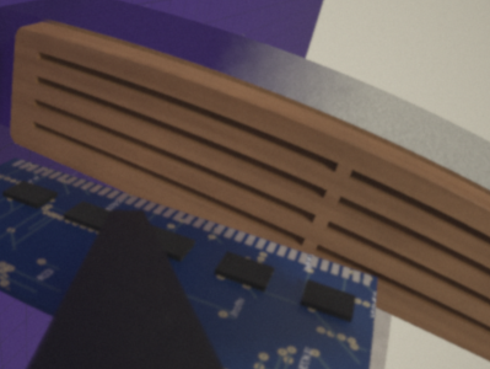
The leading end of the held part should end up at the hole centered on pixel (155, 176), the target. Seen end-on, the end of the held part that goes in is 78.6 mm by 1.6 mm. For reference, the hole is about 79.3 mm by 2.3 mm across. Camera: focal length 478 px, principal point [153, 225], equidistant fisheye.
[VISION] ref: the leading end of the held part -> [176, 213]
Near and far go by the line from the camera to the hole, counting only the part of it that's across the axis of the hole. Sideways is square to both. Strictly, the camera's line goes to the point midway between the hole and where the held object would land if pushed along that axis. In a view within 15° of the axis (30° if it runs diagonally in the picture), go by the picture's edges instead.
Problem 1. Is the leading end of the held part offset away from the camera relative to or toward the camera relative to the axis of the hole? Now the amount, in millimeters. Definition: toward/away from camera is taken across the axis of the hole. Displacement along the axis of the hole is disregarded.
15.4 mm toward

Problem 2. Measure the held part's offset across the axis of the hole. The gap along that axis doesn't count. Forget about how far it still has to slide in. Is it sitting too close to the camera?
Yes

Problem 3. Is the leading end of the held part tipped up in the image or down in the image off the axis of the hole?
Down

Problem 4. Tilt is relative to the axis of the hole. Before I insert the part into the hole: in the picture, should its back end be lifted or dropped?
Dropped

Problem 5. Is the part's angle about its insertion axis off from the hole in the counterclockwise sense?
Yes.

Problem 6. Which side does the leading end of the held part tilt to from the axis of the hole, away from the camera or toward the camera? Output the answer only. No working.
Away

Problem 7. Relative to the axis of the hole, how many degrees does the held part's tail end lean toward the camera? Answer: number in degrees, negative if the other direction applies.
5
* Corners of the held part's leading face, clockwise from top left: [21, 159], [368, 274], [365, 281], [21, 165]
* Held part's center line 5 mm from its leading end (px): [165, 223]
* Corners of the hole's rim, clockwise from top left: [35, 122], [301, 236], [297, 244], [35, 129]
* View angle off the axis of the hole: 37 deg
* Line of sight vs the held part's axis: 33 deg
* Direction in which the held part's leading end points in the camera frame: [0.43, -0.40, 0.81]

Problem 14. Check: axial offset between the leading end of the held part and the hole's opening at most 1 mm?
No
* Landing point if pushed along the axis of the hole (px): [219, 166]
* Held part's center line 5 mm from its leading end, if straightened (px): [165, 225]
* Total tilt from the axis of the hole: 5 deg
